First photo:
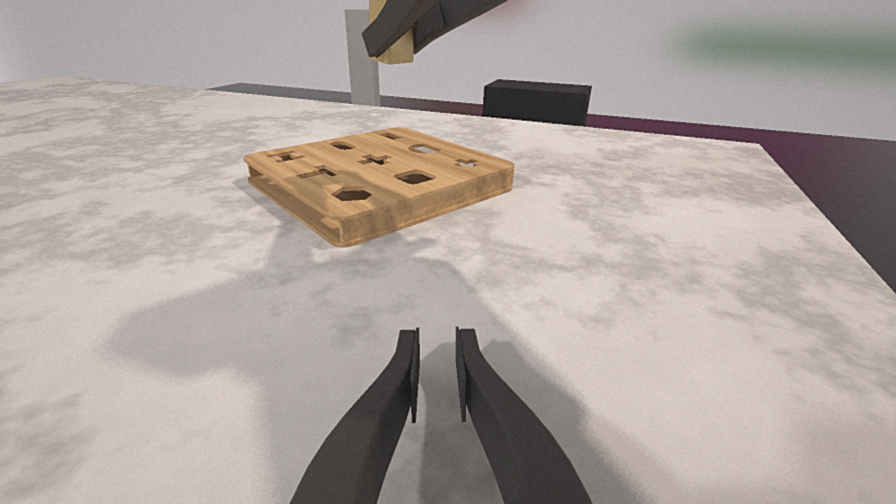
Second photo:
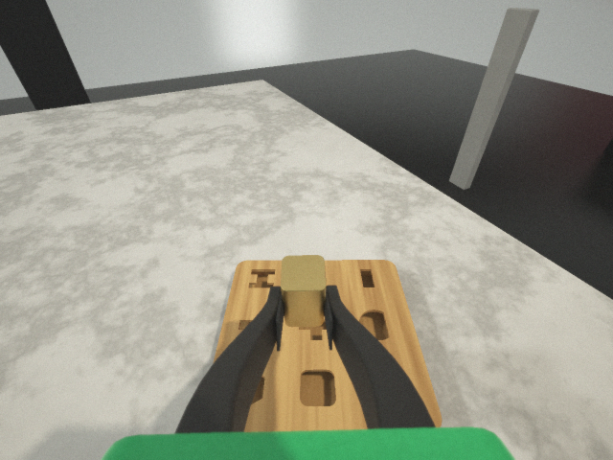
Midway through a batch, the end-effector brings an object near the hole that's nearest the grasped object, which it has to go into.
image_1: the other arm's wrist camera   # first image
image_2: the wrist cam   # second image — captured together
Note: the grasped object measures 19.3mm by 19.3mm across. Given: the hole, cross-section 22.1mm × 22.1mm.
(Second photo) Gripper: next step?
Swing the object's top 5.8° further from the camera, pivoting on its lower end. Shift the object 8.2 mm to the right and 9.6 mm nearer to the camera. Then push it straight in.
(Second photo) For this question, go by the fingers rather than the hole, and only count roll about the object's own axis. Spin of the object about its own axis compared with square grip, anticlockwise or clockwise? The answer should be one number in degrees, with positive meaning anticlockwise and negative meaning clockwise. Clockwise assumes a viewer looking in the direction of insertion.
0.0
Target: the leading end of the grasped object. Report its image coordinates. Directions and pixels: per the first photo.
(391, 60)
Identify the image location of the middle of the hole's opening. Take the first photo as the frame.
(415, 176)
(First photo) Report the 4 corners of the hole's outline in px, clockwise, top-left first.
(390, 175), (417, 168), (439, 177), (411, 185)
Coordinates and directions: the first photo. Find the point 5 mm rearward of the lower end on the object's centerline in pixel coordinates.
(391, 50)
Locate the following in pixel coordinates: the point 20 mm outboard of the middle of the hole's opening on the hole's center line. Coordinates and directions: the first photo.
(414, 145)
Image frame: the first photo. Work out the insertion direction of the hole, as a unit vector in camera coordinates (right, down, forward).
[-0.02, 0.88, 0.48]
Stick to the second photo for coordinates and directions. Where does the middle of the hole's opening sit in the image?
(317, 387)
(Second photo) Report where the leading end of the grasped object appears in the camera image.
(304, 309)
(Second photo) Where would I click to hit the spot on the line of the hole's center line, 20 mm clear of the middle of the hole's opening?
(318, 372)
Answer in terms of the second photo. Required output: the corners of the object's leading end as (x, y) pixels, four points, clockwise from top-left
(285, 293), (321, 292), (324, 326), (284, 327)
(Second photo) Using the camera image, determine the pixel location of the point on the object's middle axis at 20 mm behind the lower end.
(303, 287)
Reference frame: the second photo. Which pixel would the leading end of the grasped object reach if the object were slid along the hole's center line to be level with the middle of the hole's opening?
(305, 371)
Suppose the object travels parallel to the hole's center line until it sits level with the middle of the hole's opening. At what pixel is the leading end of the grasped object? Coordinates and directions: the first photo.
(395, 175)
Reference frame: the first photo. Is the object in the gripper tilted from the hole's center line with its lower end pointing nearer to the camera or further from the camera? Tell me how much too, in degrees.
Further, 4.6°
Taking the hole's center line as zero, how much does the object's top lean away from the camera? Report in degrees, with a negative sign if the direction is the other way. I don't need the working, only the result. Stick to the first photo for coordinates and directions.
-4.6
